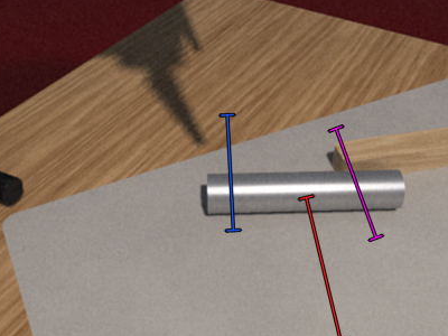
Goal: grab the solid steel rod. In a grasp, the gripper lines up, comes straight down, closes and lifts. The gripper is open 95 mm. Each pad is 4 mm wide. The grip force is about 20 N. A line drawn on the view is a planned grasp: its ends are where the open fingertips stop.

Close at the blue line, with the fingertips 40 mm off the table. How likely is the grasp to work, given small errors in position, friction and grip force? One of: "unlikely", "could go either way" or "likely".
unlikely
